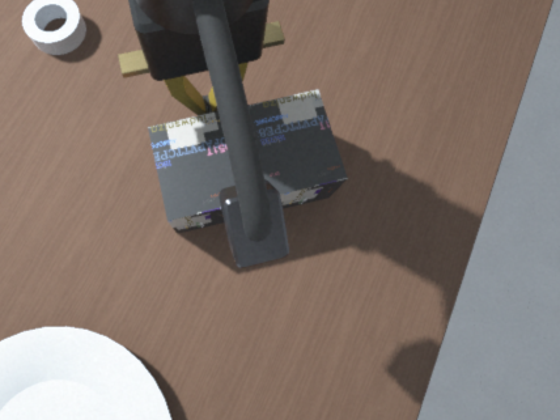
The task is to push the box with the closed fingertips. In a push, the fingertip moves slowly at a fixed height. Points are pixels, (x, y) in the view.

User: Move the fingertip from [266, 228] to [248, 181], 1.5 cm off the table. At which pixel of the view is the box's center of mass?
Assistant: [244, 164]

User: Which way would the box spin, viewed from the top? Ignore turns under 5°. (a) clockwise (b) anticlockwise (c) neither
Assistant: c
